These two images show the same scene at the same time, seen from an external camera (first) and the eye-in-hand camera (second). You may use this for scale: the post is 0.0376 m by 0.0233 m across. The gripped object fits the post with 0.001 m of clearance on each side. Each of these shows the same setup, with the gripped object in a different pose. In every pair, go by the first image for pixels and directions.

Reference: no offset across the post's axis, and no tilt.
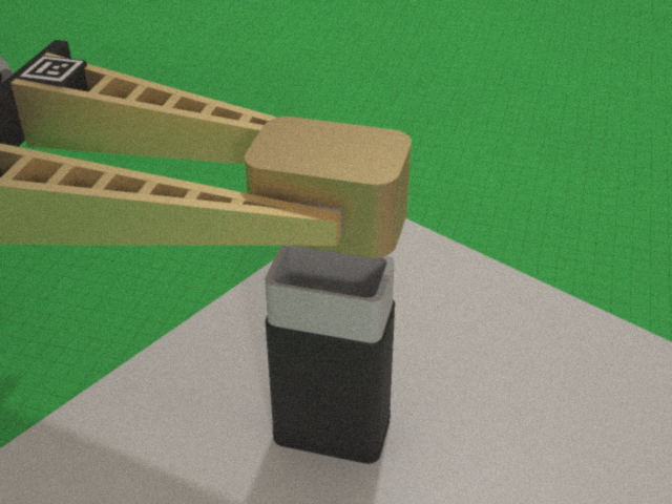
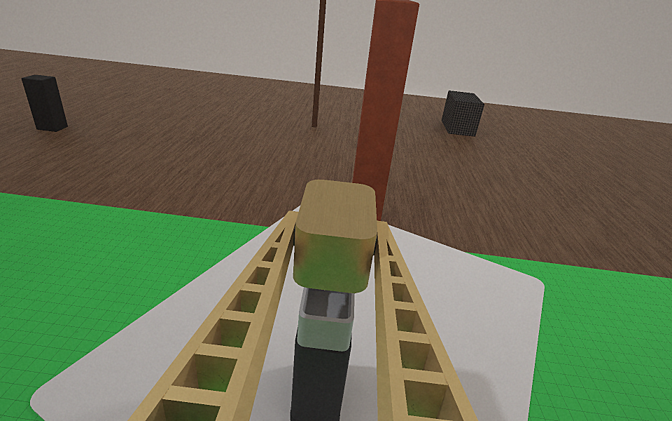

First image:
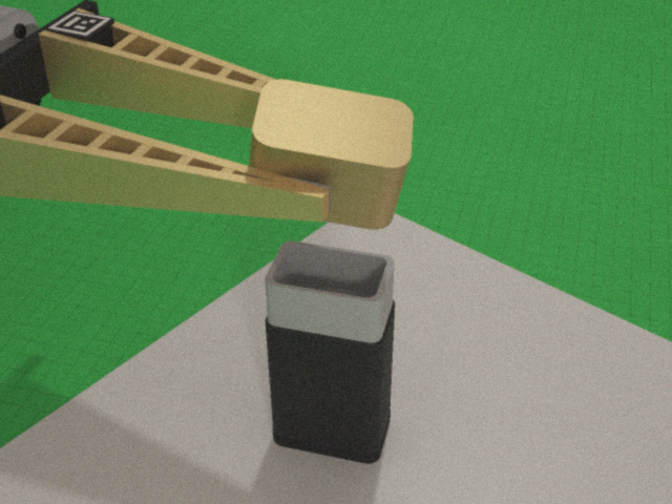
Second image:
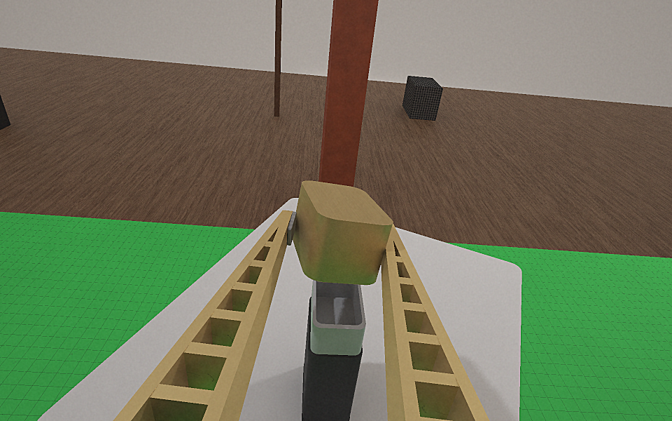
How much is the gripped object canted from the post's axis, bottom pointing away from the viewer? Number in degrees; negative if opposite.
11
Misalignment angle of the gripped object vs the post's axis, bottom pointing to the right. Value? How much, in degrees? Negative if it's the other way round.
-9
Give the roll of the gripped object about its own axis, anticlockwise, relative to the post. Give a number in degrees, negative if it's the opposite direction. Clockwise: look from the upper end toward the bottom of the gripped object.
10
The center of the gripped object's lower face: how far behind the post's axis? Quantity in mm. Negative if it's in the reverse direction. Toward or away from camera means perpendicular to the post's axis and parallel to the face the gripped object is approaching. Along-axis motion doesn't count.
6.7
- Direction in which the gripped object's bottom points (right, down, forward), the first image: [-0.15, 0.66, 0.74]

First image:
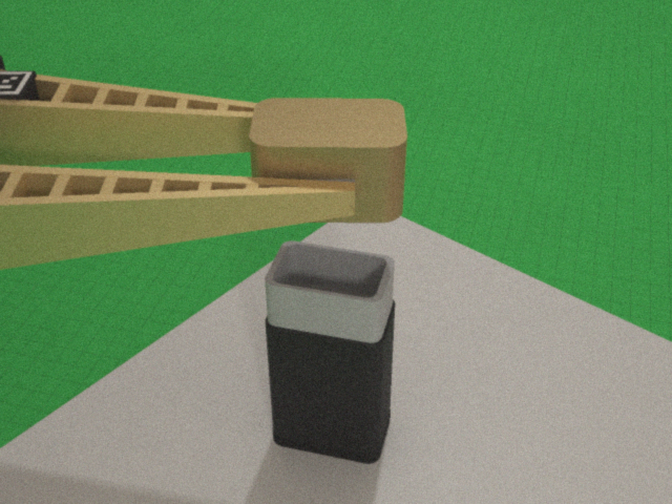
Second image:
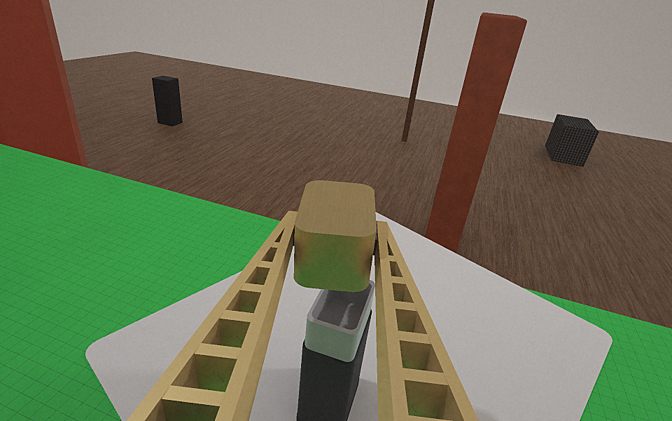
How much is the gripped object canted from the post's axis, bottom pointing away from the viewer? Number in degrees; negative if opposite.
-2
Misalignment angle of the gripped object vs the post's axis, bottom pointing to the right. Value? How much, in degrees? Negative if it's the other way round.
-1
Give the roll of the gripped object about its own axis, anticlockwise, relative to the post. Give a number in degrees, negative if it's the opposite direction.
14
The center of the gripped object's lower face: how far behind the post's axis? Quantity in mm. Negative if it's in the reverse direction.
6.6
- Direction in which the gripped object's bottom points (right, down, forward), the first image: [-0.01, 0.81, 0.59]
